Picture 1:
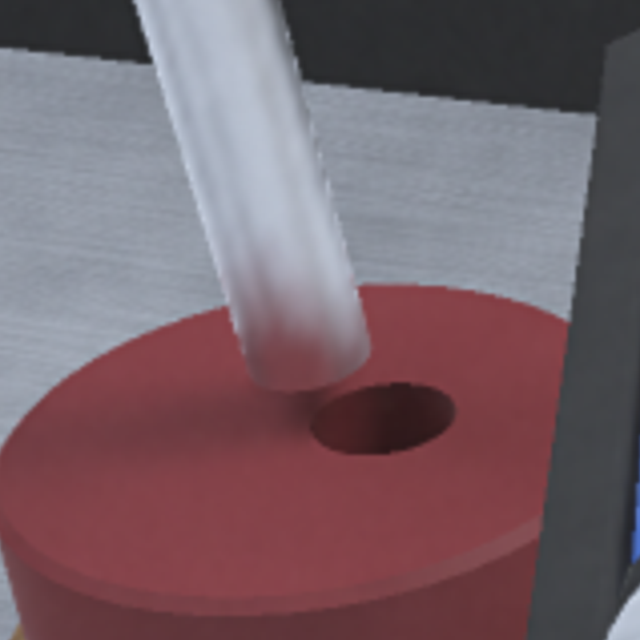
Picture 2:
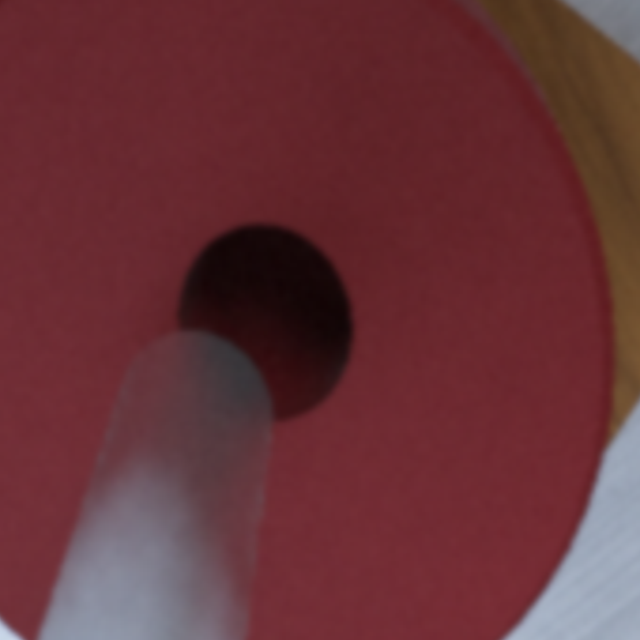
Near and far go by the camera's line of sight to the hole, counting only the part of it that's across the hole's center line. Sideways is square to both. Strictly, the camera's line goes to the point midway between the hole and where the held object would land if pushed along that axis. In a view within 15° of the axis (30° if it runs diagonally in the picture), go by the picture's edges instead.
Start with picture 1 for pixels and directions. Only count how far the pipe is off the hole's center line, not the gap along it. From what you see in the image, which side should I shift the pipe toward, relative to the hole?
The right
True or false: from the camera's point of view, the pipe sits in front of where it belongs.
False
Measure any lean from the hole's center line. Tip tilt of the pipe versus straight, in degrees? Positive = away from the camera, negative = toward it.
+3°
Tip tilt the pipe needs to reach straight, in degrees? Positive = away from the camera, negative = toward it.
-3°
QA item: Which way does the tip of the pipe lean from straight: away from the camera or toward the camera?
The tip leans 3° away from the camera.
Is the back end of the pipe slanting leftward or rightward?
It slants leftward.
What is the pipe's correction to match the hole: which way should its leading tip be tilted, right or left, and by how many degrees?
Left, 4 degrees
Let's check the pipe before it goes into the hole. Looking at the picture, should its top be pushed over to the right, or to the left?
Right
